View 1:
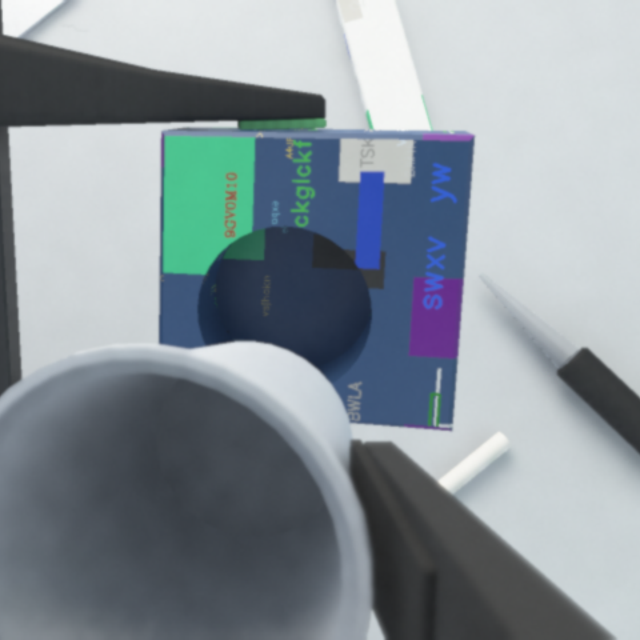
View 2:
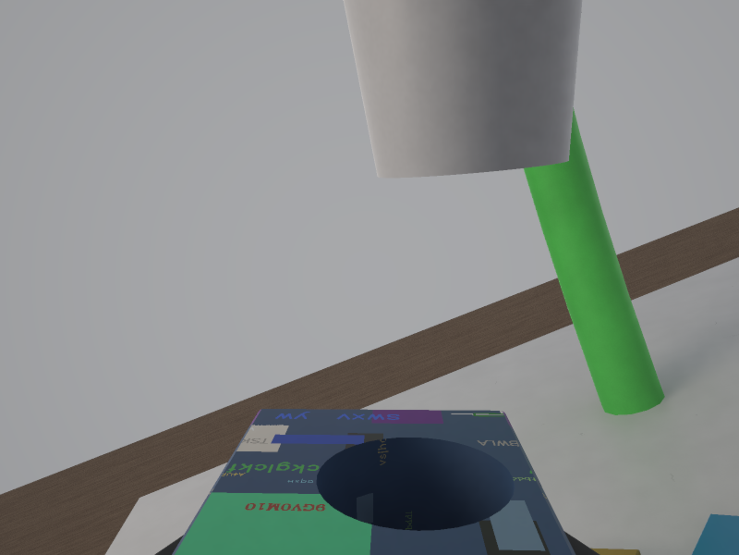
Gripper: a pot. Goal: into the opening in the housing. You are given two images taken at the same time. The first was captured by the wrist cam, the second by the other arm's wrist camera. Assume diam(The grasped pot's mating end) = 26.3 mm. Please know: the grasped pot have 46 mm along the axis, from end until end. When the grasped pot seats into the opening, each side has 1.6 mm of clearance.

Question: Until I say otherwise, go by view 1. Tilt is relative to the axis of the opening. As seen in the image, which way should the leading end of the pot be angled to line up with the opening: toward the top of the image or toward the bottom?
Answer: top
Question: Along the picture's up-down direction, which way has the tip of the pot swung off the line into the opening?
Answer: Downward
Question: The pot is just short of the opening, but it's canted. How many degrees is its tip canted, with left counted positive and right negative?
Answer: -4°
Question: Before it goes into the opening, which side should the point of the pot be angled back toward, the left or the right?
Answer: It should be angled back toward the left.
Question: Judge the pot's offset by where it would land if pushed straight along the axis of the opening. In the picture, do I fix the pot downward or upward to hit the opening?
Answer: Fix it upward in the picture.
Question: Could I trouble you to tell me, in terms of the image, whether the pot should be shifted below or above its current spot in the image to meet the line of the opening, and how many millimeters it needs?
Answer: Above, 7.7 mm
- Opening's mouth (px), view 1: x=282, y=312
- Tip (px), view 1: x=249, y=443
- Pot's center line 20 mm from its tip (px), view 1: x=212, y=485
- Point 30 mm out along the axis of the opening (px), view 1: x=261, y=355
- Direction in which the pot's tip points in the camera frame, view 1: [0.30, -0.12, 0.95]
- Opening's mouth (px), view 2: x=414, y=476
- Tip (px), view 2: x=470, y=168
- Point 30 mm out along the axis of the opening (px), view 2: x=415, y=279
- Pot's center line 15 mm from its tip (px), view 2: x=464, y=56
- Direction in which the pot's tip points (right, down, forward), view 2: [0.09, 0.97, 0.21]
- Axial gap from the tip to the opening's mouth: 45.7 mm
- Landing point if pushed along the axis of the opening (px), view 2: x=465, y=475
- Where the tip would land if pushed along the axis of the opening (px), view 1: x=285, y=357
